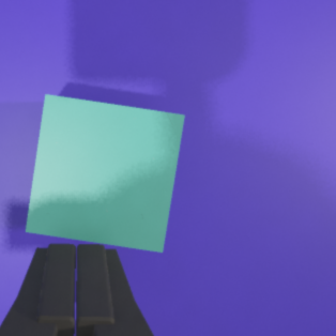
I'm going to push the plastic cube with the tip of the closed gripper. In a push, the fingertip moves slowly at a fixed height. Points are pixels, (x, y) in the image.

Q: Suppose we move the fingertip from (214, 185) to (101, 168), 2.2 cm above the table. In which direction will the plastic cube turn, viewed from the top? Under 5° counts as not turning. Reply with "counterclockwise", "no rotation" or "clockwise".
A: no rotation
